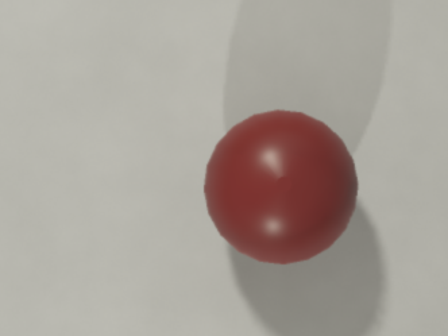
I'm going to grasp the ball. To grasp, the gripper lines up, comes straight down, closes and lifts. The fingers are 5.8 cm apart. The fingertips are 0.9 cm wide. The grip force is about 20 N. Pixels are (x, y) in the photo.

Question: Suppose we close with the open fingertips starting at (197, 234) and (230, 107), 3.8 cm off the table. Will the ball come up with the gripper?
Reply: No
